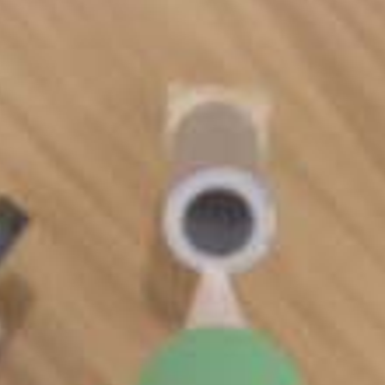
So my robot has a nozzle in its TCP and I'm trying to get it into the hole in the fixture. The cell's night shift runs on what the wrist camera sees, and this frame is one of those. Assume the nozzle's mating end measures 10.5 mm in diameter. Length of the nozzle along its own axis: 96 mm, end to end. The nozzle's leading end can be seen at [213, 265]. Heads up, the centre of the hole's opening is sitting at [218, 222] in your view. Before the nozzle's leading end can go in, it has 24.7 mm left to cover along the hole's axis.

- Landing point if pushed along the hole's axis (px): [213, 220]
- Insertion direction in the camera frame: [-0.06, -0.28, 0.96]
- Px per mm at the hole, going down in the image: 6.5
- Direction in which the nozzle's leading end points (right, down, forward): [-0.06, -0.28, 0.96]
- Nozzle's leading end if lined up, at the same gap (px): [219, 268]
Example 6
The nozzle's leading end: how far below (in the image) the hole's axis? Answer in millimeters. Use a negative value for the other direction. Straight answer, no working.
-0.4
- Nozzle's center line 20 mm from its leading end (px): [214, 311]
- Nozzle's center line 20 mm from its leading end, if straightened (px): [214, 311]
